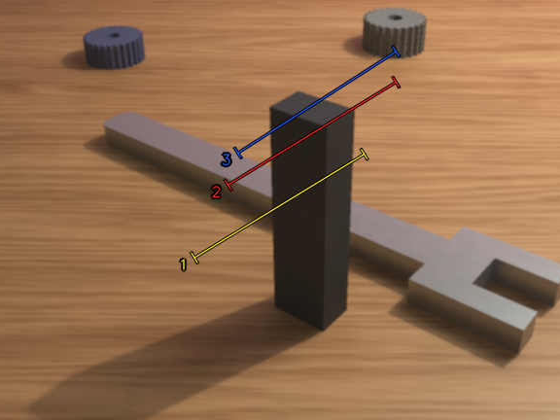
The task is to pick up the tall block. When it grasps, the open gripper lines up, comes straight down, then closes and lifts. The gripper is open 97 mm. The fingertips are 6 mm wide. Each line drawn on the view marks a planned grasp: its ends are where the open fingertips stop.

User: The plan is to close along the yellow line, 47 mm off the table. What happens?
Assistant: It's held firmly, and lifts cleanly.
